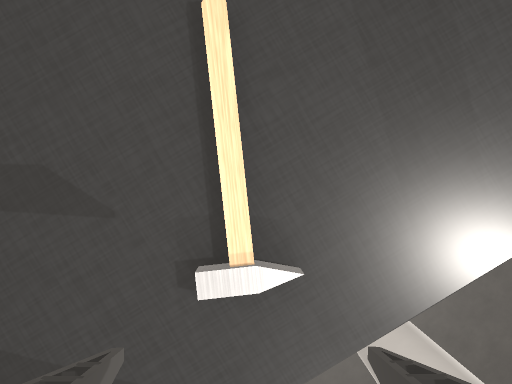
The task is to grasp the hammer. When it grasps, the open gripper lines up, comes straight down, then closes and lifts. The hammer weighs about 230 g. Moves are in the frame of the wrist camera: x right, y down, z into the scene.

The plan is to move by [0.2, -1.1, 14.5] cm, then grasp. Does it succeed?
Yes.
